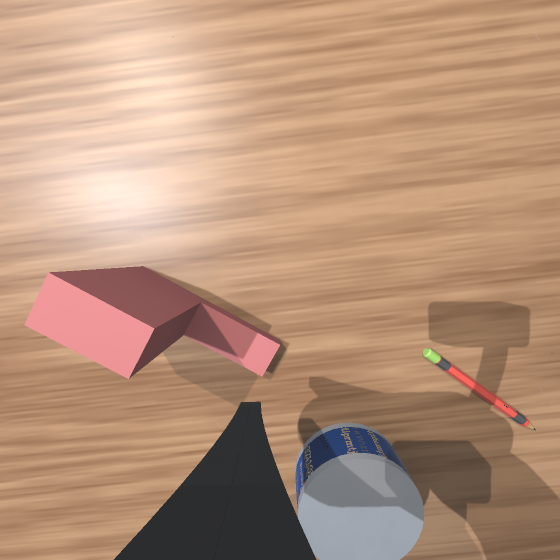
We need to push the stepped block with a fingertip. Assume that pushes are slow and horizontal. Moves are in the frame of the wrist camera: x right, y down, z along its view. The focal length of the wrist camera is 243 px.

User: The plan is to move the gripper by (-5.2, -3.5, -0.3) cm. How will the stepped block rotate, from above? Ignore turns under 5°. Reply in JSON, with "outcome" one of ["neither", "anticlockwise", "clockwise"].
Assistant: {"outcome": "neither"}
